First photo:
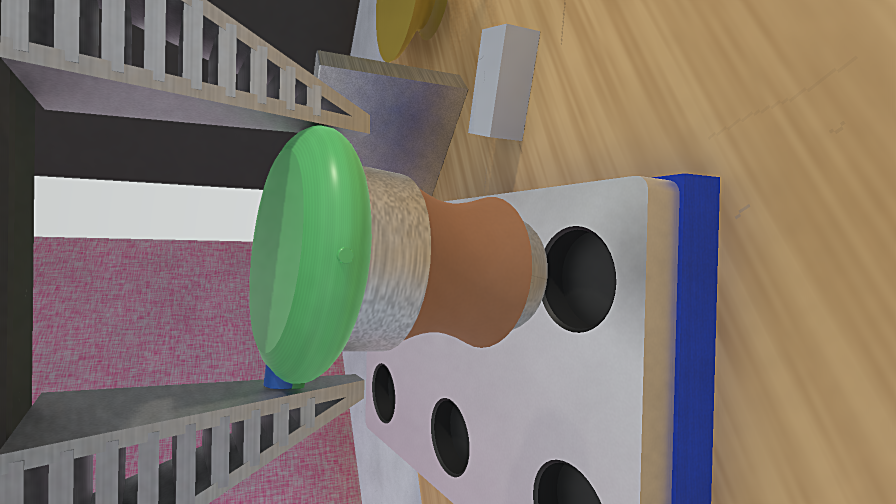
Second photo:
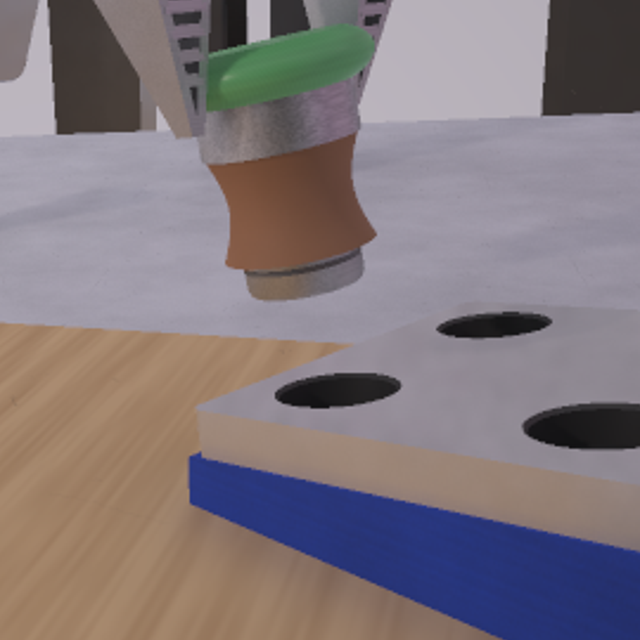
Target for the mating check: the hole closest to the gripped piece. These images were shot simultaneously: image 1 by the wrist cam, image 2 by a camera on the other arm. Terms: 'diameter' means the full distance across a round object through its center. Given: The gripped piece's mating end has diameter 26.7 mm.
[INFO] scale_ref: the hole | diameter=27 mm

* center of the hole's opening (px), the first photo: [573, 279]
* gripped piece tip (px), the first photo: [509, 274]
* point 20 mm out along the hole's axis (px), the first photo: [515, 280]
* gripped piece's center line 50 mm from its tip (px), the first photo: [299, 252]
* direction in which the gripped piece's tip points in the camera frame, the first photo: [0.84, 0.10, 0.54]
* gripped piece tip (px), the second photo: [306, 284]
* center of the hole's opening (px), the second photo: [337, 389]
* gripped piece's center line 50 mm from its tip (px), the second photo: [265, 65]
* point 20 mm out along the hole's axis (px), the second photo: [329, 306]
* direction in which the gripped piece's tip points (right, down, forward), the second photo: [0.23, 0.94, 0.26]
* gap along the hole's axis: 25.4 mm
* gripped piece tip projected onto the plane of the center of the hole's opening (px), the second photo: [317, 389]
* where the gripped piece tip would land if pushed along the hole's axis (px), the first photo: [586, 273]
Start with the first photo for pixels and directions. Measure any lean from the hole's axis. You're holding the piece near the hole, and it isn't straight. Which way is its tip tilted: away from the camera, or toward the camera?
away
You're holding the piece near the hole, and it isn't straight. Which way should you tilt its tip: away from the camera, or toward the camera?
toward
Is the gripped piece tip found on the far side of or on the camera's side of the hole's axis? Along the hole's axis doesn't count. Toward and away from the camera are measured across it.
camera's side
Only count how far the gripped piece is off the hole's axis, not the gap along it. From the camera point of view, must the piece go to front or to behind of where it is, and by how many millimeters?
To behind, 4.5 mm
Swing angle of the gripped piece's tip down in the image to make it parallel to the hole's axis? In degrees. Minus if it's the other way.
-5
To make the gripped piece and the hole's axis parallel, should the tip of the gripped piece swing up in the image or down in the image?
up
